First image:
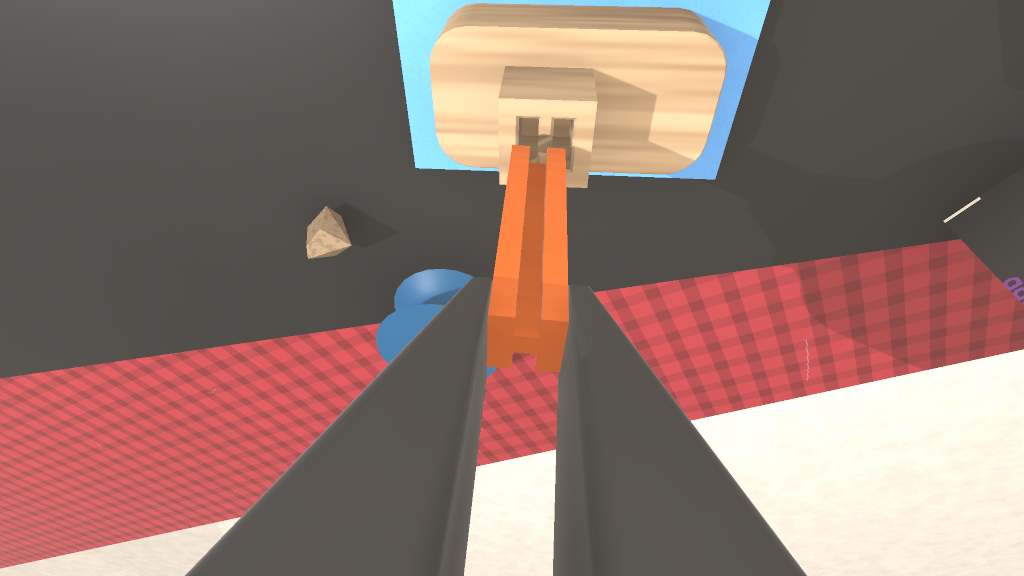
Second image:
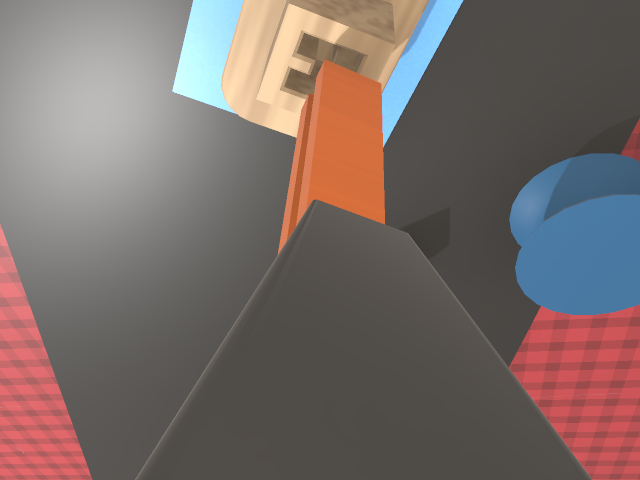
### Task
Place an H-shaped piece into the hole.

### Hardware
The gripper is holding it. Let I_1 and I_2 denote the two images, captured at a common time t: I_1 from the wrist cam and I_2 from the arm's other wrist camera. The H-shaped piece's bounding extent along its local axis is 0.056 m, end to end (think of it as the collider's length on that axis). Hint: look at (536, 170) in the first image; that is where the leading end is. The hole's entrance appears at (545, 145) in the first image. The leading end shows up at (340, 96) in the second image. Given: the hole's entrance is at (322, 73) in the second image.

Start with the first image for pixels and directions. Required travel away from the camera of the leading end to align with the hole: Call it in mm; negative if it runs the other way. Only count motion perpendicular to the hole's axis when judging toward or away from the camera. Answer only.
-4.8

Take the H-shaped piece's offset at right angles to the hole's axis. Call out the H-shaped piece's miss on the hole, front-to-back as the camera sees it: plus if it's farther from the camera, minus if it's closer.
+4.8 mm

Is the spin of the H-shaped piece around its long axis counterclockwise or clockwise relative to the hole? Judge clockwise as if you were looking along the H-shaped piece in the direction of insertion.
Clockwise
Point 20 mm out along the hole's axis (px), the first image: (543, 189)
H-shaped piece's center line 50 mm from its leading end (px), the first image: (527, 317)
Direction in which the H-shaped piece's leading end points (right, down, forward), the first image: [0.07, -0.67, 0.74]
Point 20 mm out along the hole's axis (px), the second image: (316, 125)
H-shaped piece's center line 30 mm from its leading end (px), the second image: (334, 185)
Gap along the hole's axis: 3.5 mm
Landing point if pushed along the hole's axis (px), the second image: (341, 88)
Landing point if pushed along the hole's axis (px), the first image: (537, 163)

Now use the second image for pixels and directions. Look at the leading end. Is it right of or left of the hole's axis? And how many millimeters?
Right, 4.1 mm

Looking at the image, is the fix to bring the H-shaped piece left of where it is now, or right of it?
The fix is to bring it left.
